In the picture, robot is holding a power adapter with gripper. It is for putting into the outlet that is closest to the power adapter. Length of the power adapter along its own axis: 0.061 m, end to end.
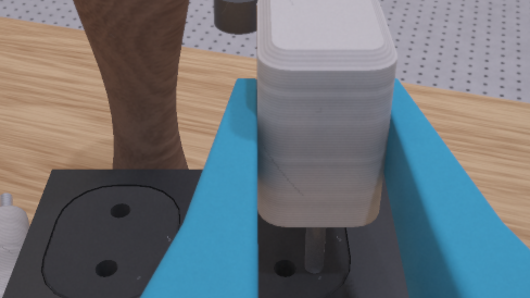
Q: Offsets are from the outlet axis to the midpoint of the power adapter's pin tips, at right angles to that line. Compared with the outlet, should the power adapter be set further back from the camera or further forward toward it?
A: Further forward
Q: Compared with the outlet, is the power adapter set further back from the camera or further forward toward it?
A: Further back
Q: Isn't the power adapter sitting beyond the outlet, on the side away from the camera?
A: Yes
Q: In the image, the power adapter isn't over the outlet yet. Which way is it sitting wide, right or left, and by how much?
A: Right, 6.6 mm
